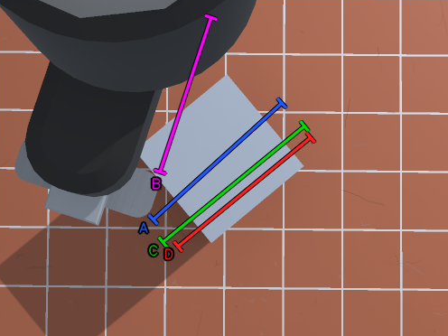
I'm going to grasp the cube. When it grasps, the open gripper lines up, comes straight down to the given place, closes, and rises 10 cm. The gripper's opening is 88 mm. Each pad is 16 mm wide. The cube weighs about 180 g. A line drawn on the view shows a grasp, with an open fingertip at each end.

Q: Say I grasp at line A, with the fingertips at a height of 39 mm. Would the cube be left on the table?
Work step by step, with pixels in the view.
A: Open fingertips: [153, 219] and [281, 103]
Way in: clear.
The fingers overlap it by 19 mm from their tips.
Width at the pads: 58 mm
Once gripped, the pads press on it head-on.
Weight: about 180 g
Center of mass: [217, 162], 1 mm horizontally from the middle of where it's gripped
The pads can hold that.
Answer: No.
